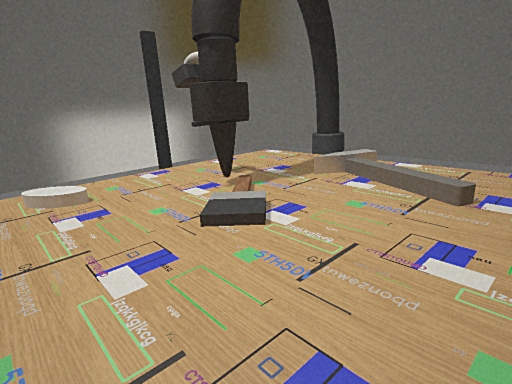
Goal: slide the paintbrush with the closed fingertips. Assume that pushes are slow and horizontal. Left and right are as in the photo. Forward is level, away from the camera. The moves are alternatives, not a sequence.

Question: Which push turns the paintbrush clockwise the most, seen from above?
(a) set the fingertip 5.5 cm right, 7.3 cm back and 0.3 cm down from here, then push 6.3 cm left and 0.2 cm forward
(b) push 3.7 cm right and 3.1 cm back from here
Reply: (b)

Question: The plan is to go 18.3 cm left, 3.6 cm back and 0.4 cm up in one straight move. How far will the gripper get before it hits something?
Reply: All the way

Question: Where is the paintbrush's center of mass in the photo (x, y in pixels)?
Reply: [238, 199]

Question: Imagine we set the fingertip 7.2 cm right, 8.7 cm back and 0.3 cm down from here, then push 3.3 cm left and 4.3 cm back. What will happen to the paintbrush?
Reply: It slides, and turns clockwise by about 20° (seen from above).

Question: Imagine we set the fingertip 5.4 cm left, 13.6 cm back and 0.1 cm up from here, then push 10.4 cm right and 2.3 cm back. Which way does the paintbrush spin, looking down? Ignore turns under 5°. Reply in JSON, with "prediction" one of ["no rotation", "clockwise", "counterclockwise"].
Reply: {"prediction": "counterclockwise"}

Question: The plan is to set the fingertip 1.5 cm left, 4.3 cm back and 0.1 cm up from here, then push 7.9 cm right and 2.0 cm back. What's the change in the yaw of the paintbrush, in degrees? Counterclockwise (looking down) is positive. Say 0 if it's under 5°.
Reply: -33

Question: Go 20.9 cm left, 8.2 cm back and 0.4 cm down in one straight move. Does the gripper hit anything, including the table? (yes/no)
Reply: yes

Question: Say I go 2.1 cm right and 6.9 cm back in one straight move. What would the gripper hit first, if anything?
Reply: The paintbrush

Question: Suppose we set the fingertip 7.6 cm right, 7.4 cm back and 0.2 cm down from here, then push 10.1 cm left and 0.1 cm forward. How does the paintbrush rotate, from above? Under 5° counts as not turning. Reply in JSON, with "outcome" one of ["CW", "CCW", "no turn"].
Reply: {"outcome": "CCW"}

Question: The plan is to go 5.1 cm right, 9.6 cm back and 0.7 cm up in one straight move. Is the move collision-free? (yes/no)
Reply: no

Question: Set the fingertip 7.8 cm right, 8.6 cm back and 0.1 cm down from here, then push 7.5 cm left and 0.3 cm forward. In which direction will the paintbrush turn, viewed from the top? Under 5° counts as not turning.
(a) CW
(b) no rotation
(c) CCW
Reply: c

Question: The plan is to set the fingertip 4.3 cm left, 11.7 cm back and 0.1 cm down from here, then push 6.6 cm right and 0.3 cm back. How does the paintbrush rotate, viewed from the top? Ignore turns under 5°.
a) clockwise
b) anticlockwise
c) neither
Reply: b

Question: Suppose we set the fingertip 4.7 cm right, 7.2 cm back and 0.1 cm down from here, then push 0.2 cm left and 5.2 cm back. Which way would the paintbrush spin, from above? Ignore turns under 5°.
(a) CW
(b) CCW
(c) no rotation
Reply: a

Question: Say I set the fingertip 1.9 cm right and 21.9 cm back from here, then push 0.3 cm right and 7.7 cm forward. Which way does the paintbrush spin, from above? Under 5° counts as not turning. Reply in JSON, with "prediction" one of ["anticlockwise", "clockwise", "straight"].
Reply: {"prediction": "straight"}
